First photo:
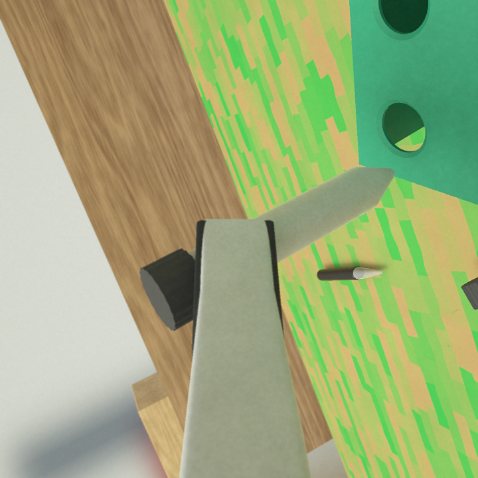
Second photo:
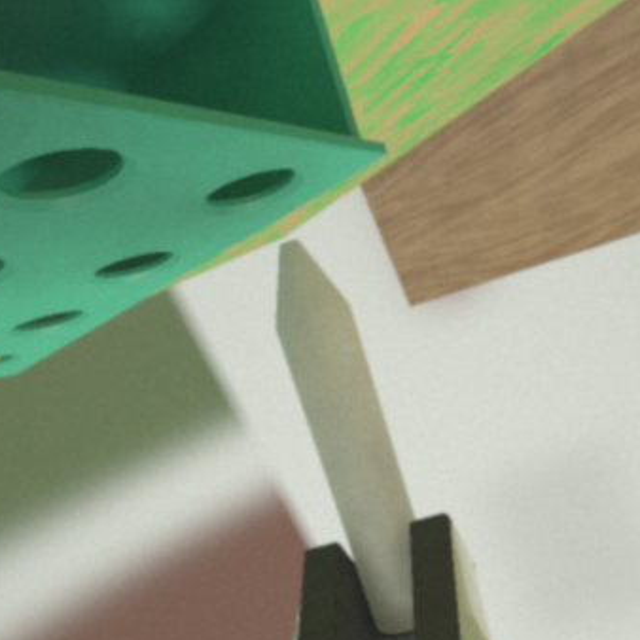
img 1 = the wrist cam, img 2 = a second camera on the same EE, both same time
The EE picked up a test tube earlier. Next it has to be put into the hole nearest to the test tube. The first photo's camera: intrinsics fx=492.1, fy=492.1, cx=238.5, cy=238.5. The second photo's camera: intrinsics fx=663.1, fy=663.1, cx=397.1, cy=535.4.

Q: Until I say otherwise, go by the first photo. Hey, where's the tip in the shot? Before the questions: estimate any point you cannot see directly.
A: [390, 172]
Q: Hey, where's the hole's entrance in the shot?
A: [400, 129]
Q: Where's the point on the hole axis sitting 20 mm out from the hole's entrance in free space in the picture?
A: [358, 154]
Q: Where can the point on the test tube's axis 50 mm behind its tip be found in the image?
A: [266, 240]
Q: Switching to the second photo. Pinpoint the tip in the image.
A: [288, 242]
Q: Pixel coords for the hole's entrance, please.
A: [253, 193]
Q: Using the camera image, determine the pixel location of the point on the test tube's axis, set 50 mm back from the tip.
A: [375, 509]
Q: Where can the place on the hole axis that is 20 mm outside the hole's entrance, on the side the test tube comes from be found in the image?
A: [290, 302]
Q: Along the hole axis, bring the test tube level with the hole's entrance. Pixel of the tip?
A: [264, 170]
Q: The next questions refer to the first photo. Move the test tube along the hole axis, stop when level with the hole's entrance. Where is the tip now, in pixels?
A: [414, 157]
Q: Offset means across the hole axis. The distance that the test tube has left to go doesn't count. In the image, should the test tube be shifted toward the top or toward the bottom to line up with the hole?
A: Toward the top
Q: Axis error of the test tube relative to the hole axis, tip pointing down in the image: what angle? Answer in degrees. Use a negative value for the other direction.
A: 2.9
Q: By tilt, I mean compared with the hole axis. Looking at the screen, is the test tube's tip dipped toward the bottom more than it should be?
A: Yes
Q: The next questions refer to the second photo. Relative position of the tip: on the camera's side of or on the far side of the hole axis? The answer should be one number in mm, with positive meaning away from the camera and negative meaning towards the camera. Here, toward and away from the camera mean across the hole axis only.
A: -9.8
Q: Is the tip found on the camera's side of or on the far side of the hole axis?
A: Camera's side
